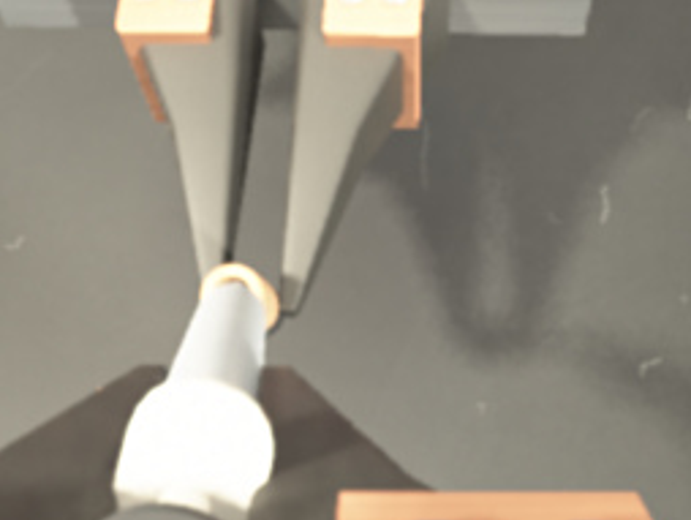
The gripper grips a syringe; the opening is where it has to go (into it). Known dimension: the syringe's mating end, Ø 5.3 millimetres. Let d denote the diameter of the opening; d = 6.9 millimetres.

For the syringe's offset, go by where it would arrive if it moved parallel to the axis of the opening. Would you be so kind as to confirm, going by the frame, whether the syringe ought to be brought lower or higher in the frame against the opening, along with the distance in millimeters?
Higher, 2 mm
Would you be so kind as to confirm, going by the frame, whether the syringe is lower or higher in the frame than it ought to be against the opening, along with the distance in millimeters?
Lower, 2 mm
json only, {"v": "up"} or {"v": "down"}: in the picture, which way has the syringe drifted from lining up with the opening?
{"v": "down"}
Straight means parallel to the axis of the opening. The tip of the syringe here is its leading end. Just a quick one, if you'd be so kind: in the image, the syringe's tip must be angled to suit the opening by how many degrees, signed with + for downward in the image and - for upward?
+17°
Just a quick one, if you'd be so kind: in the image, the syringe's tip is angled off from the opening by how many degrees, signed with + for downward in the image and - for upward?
-17°
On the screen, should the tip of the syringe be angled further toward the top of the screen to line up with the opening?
No
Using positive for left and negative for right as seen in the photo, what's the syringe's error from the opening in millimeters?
-4 mm
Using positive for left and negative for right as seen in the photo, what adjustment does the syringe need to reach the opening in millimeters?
+4 mm
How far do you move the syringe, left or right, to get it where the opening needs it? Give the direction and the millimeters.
4 mm left
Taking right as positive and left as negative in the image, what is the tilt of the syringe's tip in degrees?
-9°
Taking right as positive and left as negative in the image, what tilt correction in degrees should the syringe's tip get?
9°
